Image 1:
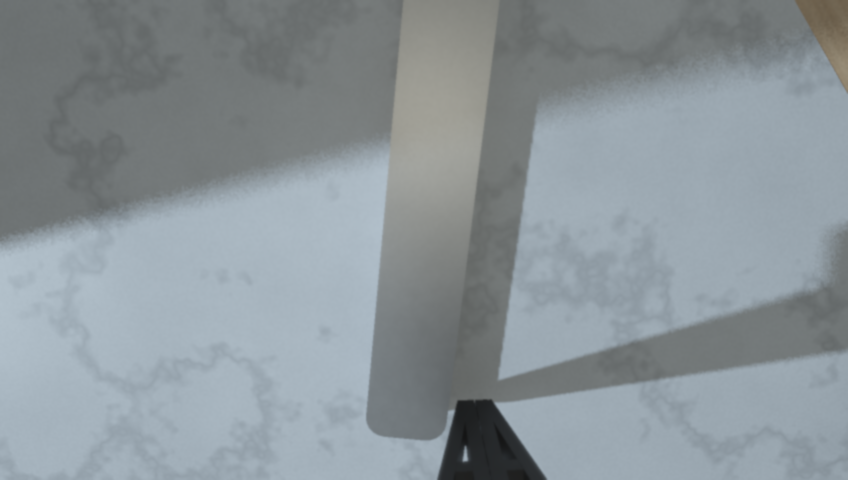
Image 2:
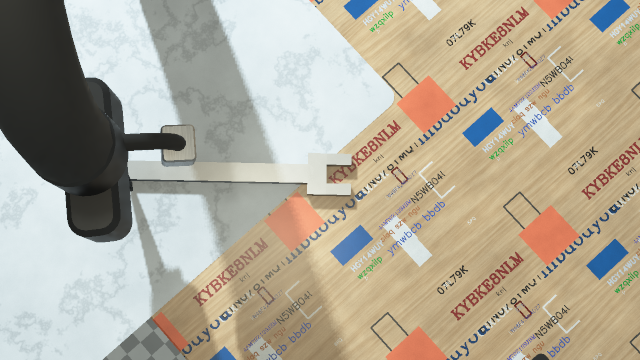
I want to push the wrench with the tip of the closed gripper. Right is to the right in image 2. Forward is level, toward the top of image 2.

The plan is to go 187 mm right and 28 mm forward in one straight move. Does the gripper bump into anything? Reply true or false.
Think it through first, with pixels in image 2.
Path of the gripper's tip: (130, 187) to (320, 159)
Height above the table: 5 mm to 5 mm
After 9 mm, a finger hits the wrench at (140, 179).
Answer: true
